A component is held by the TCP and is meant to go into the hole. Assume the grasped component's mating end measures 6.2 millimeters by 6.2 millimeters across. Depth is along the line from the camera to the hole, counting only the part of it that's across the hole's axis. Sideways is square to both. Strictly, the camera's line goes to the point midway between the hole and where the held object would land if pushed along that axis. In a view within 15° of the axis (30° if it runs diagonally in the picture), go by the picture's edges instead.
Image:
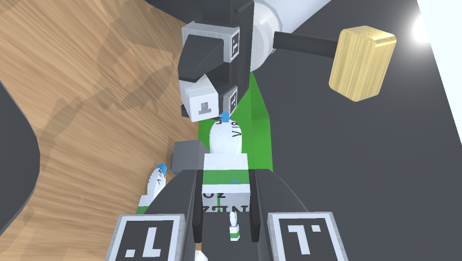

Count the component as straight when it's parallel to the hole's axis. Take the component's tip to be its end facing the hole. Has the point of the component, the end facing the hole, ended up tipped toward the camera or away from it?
Away from it

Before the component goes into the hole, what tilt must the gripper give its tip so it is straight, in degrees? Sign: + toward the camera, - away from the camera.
+9°

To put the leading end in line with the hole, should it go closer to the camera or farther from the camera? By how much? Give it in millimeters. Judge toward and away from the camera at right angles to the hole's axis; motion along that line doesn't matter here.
7 mm farther

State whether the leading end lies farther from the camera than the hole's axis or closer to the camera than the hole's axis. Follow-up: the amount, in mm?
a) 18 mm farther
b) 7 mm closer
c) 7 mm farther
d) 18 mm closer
b

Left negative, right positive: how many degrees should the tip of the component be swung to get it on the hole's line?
-18°

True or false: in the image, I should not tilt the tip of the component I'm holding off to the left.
False

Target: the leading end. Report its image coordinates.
(225, 116)

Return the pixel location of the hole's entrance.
(204, 108)

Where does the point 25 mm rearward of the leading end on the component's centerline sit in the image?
(225, 152)

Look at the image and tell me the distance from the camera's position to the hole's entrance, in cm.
16.4 cm

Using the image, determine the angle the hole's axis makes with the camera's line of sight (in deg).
37

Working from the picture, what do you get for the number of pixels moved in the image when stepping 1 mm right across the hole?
1.9

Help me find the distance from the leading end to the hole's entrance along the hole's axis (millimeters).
23

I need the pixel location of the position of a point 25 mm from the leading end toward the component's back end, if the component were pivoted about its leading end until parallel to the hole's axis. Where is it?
(246, 150)

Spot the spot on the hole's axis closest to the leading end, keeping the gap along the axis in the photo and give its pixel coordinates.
(218, 133)

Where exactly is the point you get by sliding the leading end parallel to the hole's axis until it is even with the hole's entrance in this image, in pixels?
(210, 91)
